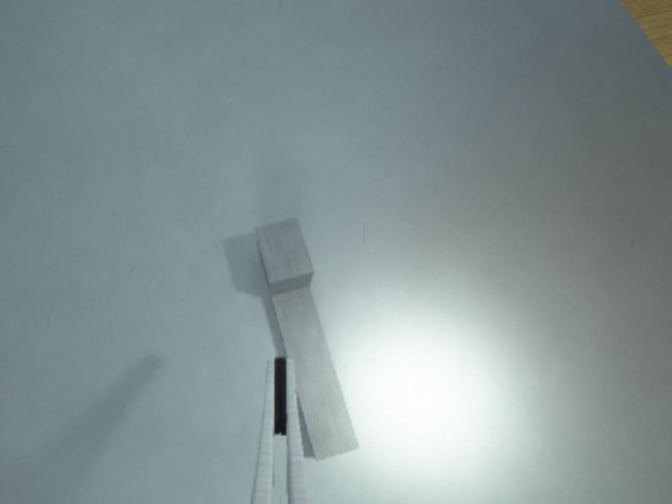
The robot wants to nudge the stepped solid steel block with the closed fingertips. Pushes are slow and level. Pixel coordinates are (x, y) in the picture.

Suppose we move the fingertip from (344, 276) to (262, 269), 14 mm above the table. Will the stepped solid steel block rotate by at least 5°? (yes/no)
yes
